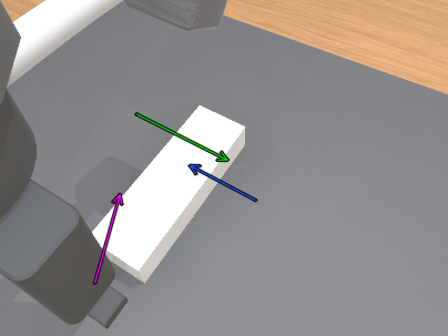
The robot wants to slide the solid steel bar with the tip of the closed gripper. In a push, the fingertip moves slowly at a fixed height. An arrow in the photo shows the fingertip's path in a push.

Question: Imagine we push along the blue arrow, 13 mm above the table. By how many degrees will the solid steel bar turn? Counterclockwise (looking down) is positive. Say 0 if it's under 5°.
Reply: 21
